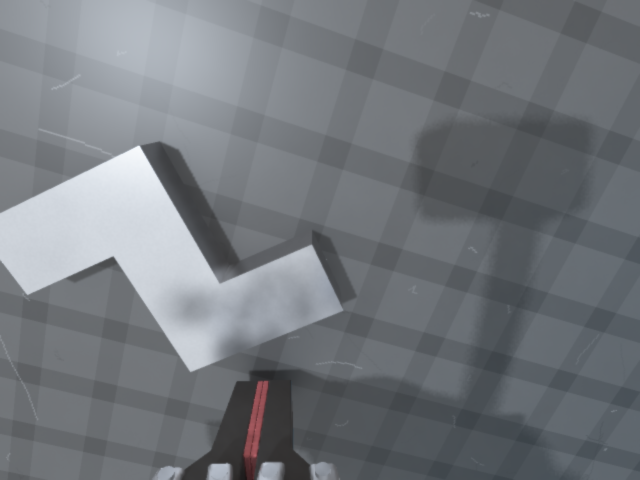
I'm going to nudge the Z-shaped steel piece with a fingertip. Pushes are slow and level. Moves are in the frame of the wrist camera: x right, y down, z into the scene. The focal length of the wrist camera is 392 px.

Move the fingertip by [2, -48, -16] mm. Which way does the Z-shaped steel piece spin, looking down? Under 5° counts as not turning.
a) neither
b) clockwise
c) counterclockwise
c

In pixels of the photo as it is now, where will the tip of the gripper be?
[265, 284]

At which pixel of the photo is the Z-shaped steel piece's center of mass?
[175, 260]

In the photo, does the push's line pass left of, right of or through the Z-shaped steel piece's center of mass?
Right of it
